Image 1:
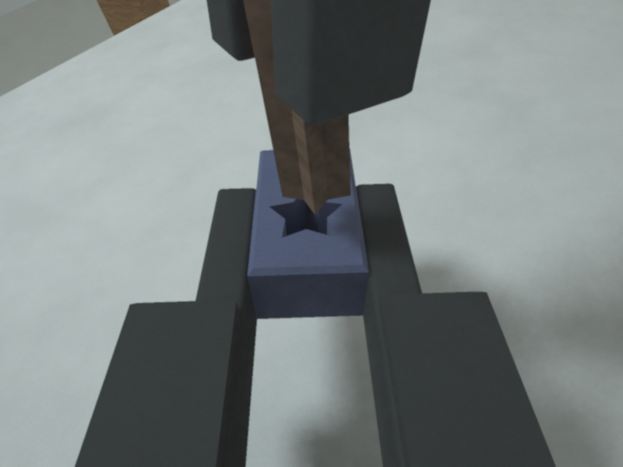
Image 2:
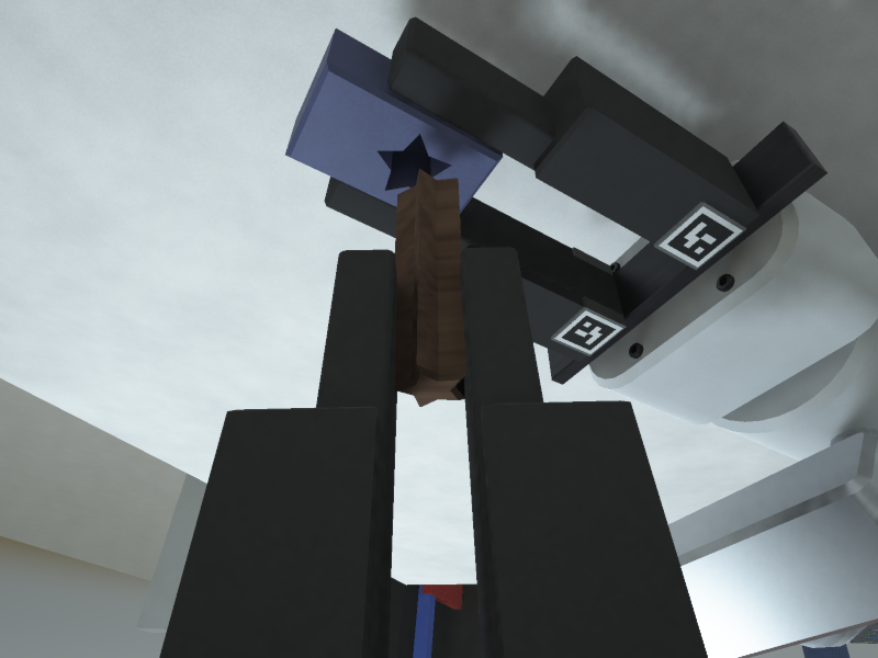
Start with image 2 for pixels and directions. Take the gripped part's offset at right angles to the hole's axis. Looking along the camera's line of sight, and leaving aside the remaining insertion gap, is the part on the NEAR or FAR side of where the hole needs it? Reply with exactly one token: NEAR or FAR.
NEAR
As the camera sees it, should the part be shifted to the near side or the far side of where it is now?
the far side
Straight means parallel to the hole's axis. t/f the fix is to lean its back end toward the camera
true
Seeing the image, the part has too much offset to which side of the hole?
The right
